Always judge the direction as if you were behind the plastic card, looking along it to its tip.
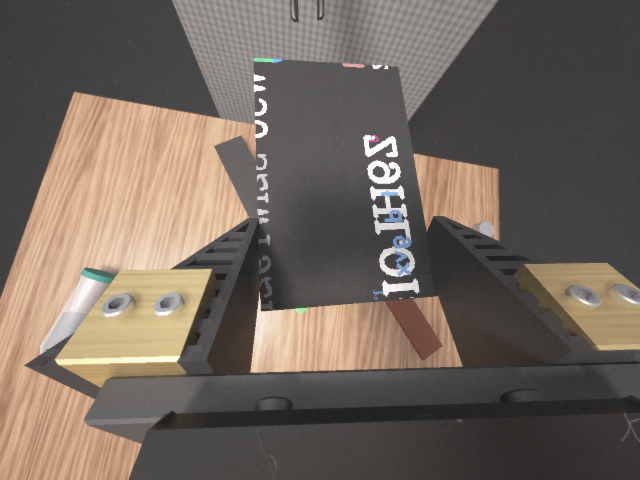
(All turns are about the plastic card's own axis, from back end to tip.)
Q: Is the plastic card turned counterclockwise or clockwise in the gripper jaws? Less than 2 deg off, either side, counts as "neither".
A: Clockwise
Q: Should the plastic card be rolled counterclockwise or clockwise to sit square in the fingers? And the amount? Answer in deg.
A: Counterclockwise, 6 deg
